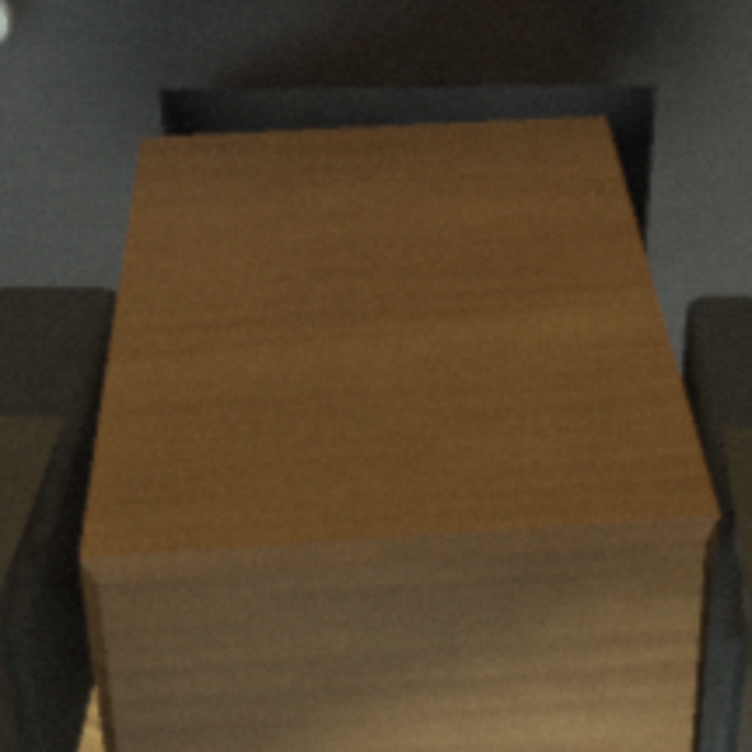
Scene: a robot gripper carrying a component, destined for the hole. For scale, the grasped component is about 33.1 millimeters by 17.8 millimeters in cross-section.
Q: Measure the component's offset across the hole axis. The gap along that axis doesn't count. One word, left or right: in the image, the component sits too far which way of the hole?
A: left
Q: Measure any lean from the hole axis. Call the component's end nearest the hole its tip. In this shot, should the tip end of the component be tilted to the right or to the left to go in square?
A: It should be tilted to the right.
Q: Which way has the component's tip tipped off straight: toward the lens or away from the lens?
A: Away from the lens, by 1.9°.
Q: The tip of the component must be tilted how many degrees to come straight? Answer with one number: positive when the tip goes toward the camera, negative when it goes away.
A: +1.9°
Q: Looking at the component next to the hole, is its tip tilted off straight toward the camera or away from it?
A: Its tip is tilted off away from the camera.
